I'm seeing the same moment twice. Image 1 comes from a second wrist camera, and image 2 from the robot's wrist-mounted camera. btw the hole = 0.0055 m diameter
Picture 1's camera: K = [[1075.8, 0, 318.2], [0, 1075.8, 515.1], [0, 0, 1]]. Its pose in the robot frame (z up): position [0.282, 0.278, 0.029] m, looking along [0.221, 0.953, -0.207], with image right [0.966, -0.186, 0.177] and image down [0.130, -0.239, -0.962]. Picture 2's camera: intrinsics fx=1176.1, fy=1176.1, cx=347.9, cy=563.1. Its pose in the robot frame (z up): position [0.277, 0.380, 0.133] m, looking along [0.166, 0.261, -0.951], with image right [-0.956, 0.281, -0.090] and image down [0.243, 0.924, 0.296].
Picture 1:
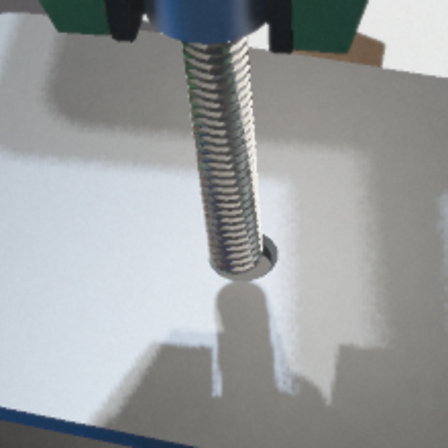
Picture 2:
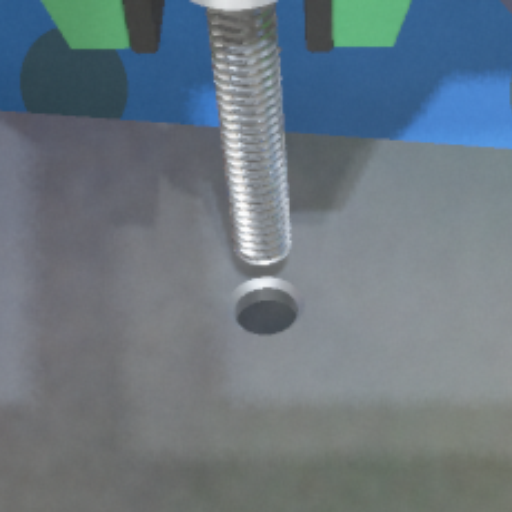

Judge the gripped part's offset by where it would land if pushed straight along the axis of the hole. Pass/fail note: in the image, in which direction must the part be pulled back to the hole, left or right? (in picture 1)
Right
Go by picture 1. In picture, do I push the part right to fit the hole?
Yes
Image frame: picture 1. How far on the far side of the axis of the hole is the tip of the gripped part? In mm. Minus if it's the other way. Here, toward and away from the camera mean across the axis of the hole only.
-3
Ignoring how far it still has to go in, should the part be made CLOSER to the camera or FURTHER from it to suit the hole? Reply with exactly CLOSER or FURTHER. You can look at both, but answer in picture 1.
FURTHER
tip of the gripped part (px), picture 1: (235, 256)
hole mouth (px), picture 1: (243, 255)
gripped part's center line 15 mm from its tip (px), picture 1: (222, 120)
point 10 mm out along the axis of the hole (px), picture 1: (235, 173)
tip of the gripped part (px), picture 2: (262, 245)
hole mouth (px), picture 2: (265, 305)
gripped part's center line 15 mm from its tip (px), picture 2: (249, 95)
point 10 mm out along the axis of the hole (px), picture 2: (257, 217)
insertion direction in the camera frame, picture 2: [0.01, 0.51, 0.86]
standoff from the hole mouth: 4 mm
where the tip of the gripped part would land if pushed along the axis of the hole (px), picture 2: (265, 275)
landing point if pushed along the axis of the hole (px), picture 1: (238, 283)
